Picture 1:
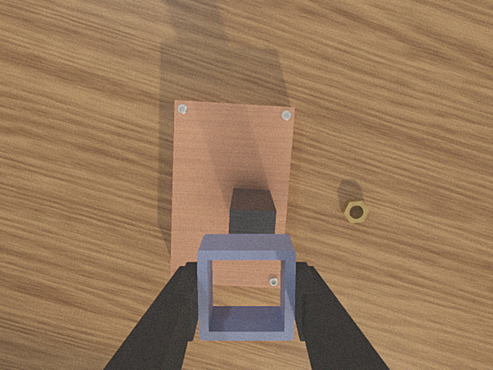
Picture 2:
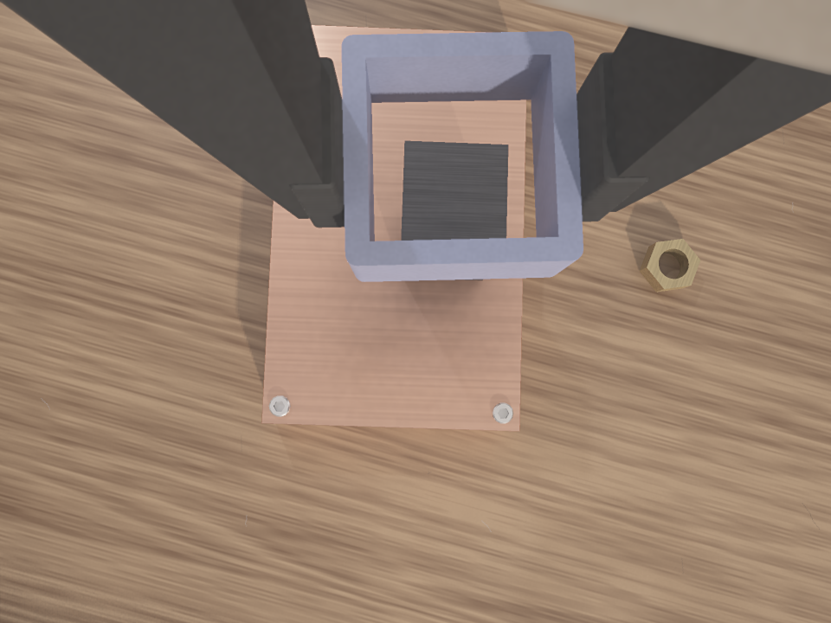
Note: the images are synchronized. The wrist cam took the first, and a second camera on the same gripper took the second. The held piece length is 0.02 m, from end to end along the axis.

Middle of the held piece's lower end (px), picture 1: (246, 274)
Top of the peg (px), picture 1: (251, 232)
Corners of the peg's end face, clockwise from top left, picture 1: (229, 208), (276, 211), (273, 255), (227, 253)
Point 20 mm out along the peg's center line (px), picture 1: (252, 244)
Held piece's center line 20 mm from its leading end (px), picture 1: (246, 296)
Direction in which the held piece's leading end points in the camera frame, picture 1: [0.00, -0.19, 0.98]
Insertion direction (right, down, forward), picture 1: [0.00, -0.18, 0.98]
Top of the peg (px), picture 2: (455, 193)
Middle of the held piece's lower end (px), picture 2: (453, 179)
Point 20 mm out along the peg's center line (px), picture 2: (460, 170)
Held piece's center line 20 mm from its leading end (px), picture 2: (461, 147)
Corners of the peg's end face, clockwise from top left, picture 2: (404, 140), (508, 144), (506, 247), (400, 243)
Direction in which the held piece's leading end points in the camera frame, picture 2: [-0.02, 0.09, 1.00]
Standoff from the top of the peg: 38.8 mm
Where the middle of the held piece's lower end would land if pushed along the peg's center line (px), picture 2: (444, 223)
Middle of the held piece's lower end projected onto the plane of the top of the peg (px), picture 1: (246, 245)
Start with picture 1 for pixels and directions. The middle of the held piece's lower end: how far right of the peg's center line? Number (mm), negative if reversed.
-3.0
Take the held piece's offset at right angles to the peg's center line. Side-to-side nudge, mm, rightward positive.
3.0 mm
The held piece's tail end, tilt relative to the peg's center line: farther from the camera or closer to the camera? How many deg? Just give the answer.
0 degrees
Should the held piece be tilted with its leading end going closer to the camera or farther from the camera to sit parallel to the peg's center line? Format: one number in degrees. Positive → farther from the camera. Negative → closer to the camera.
0
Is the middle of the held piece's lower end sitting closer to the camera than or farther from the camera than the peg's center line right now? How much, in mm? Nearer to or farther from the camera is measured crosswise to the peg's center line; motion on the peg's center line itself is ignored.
Farther, 7.1 mm
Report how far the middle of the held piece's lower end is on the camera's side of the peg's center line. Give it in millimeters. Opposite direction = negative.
-7.1
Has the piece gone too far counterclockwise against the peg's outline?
Yes
